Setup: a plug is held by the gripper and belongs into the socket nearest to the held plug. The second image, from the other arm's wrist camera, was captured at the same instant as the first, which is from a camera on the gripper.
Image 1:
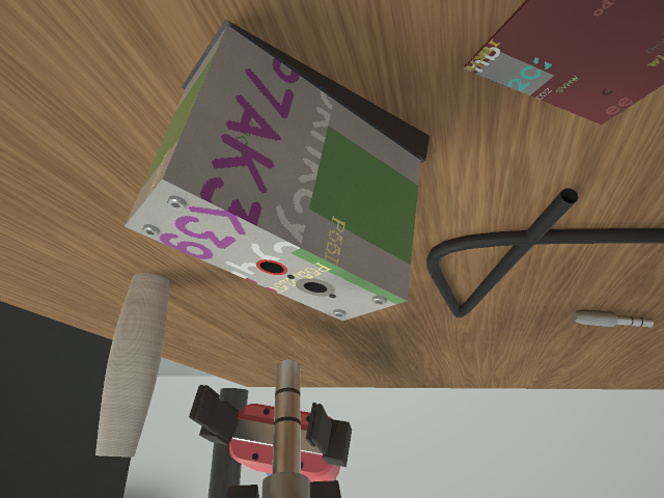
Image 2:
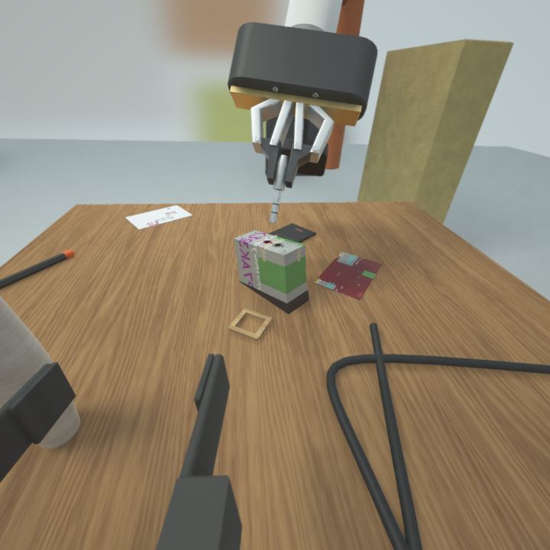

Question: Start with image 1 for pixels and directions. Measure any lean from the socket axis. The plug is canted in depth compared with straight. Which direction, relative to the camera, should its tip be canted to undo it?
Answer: Toward the camera
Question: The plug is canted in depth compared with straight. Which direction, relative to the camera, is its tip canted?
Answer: Away from the camera
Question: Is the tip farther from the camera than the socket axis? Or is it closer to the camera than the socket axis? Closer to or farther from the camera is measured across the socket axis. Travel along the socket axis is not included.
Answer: Farther
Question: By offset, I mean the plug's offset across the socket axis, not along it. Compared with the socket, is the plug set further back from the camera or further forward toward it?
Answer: Further back
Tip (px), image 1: [288, 363]
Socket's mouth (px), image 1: [315, 287]
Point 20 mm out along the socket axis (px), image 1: [301, 355]
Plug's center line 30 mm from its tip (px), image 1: [286, 481]
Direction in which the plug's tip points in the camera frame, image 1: [-0.05, -0.69, 0.72]
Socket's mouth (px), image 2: [277, 245]
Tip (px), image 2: [272, 223]
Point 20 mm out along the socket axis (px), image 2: [276, 224]
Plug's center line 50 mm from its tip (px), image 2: [282, 166]
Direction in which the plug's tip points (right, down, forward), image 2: [-0.18, 0.96, 0.21]
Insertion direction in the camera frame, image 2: [0.07, 0.88, 0.47]
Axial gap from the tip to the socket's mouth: 22.2 mm
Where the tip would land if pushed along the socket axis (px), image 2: [274, 245]
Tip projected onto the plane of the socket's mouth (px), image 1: [304, 287]
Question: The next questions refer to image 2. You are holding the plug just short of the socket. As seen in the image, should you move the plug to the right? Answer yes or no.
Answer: Yes
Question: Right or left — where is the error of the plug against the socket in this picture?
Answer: Left
